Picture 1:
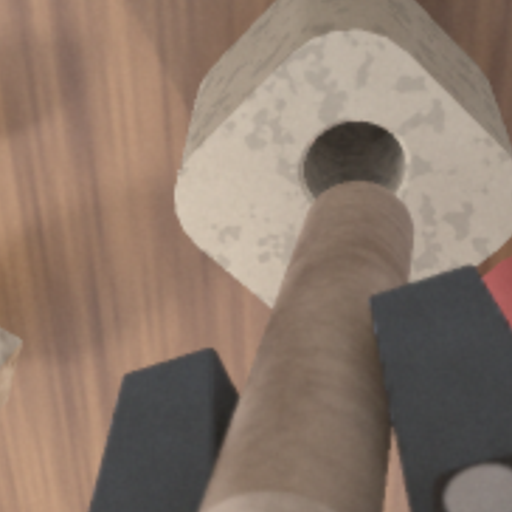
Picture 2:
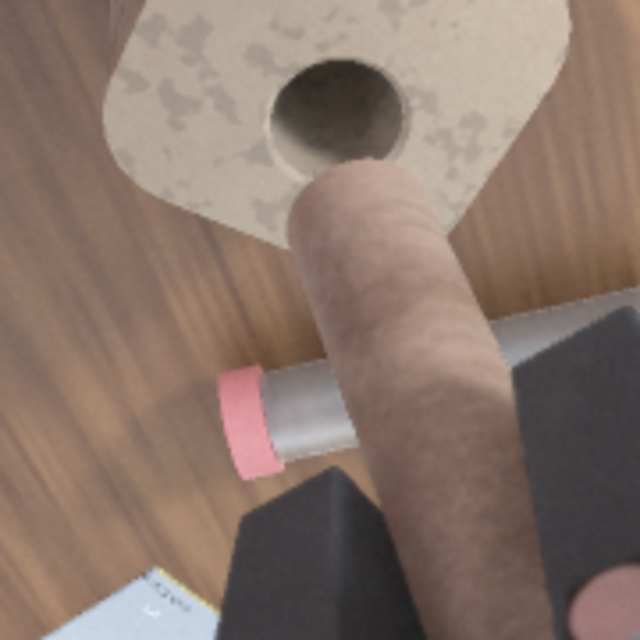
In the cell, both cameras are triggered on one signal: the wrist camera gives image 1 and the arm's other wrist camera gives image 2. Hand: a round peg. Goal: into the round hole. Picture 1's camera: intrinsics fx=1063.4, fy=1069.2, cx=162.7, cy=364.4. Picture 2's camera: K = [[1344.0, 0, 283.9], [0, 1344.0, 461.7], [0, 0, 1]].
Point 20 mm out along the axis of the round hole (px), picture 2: (359,245)
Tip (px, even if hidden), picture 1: (358,230)
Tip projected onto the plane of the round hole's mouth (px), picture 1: (354,171)
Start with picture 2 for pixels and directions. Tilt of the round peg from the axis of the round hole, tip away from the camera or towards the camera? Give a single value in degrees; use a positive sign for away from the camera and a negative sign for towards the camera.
-6
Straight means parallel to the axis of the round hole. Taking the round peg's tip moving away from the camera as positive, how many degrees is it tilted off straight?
-6°
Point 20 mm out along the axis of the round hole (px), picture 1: (359,251)
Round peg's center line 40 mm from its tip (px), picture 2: (503,574)
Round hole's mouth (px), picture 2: (337,125)
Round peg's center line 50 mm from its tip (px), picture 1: (299,485)
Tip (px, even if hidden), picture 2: (352,211)
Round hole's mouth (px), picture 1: (354,171)
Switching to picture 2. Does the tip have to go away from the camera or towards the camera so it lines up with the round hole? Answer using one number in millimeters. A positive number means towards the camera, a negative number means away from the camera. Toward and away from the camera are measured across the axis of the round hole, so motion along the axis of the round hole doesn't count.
0
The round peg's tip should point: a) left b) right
b
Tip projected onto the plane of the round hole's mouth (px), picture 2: (336,125)
